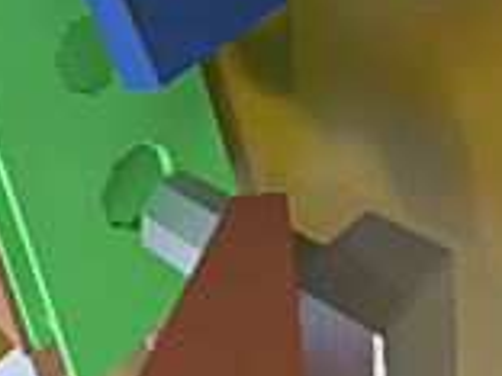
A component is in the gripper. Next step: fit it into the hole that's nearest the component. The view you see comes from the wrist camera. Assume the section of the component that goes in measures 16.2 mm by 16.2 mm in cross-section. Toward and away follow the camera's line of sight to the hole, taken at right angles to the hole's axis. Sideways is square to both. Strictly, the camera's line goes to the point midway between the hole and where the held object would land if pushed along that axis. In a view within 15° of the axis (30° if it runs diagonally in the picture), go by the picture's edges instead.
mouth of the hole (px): [138, 185]
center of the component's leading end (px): [170, 210]
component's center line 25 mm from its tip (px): [249, 258]
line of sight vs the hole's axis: 38°
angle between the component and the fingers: 50°
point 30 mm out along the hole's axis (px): [217, 230]
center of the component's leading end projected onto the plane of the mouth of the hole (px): [145, 196]
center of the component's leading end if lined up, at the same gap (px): [163, 199]

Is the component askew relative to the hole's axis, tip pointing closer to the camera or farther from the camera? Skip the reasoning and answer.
closer

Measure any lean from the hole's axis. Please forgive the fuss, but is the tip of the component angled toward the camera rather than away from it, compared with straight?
Yes

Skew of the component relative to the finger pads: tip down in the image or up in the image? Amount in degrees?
4° up

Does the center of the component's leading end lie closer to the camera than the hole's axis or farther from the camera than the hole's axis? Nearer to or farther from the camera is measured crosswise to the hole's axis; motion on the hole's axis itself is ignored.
farther

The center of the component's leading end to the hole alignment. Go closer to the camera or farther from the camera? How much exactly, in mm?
3.3 mm closer
